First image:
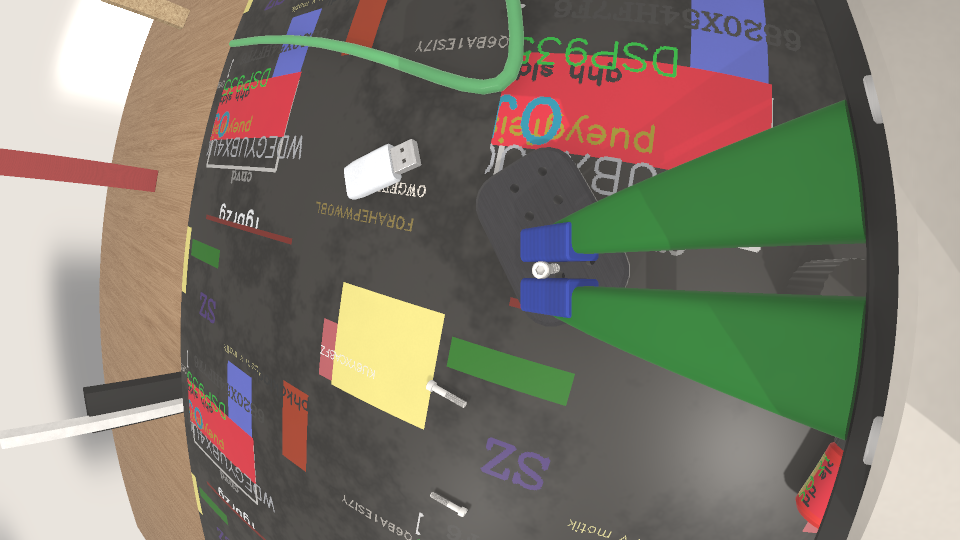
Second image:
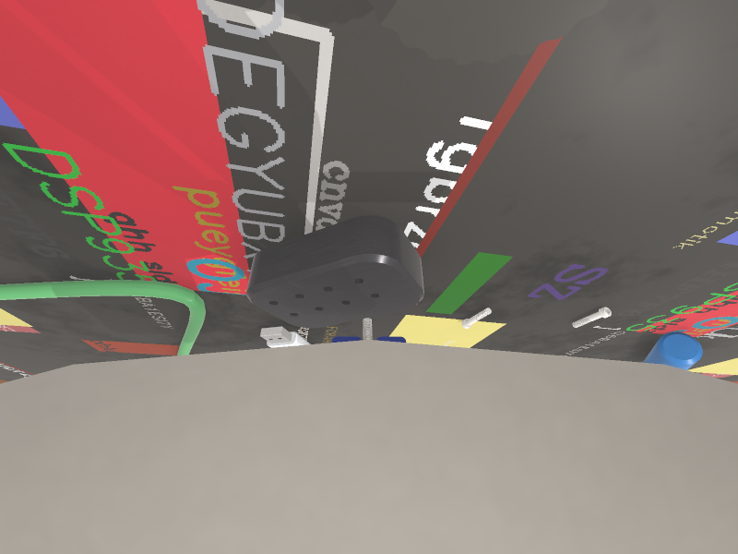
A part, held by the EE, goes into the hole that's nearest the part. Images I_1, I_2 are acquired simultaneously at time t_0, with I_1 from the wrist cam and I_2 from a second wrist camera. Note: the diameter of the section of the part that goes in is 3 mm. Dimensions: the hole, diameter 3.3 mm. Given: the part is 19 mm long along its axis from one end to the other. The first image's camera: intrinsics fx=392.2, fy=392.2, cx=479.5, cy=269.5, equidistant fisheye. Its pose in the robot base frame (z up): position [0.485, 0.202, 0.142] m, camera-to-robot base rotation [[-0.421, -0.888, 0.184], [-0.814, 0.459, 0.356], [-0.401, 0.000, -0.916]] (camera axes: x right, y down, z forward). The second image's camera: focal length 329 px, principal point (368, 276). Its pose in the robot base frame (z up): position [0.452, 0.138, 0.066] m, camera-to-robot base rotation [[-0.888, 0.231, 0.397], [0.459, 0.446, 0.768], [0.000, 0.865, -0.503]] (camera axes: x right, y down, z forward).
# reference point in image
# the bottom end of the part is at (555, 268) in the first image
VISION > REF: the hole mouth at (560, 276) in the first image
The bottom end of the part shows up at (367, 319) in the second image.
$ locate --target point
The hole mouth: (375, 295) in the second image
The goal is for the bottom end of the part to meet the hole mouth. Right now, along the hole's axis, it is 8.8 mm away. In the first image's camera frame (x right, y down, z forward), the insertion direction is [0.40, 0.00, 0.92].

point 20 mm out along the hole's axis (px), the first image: (545, 277)
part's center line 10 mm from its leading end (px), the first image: (547, 269)
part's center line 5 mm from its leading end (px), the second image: (367, 334)
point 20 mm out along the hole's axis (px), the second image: (375, 354)
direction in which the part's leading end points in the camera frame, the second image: [-0.03, -0.86, 0.51]
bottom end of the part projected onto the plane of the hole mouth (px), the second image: (367, 295)
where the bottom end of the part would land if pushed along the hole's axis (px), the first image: (561, 268)

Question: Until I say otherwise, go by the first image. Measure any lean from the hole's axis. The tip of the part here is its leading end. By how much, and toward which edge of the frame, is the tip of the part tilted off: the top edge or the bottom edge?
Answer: 2.0° toward the top edge

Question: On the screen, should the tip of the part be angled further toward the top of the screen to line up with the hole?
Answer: No

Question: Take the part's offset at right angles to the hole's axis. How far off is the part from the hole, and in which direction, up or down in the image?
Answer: 2.6 mm up

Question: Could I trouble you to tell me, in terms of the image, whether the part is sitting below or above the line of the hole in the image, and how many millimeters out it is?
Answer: Above, 2.6 mm
